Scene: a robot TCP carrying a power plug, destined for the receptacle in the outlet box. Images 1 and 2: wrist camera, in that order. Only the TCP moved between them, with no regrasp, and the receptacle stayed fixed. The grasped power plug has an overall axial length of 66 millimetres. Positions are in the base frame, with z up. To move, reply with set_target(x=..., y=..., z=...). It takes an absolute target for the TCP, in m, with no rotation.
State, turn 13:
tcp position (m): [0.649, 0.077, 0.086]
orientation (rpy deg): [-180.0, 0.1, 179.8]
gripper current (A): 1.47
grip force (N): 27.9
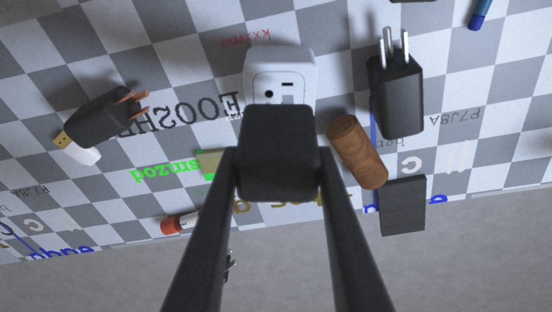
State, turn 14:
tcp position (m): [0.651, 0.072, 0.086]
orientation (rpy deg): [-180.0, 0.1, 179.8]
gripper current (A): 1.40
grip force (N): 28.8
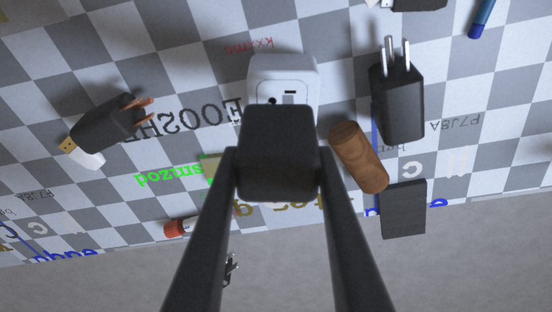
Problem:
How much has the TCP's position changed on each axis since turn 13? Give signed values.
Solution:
[0.002, -0.005, 0.000]
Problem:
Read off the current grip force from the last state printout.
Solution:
28.8 N
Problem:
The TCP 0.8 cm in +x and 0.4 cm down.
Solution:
set_target(x=0.659, y=0.072, z=0.082)
